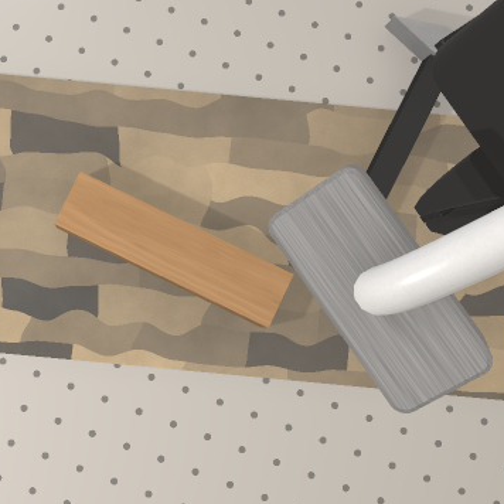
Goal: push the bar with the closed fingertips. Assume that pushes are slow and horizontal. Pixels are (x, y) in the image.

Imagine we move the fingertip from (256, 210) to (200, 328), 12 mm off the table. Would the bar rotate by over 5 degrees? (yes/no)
yes
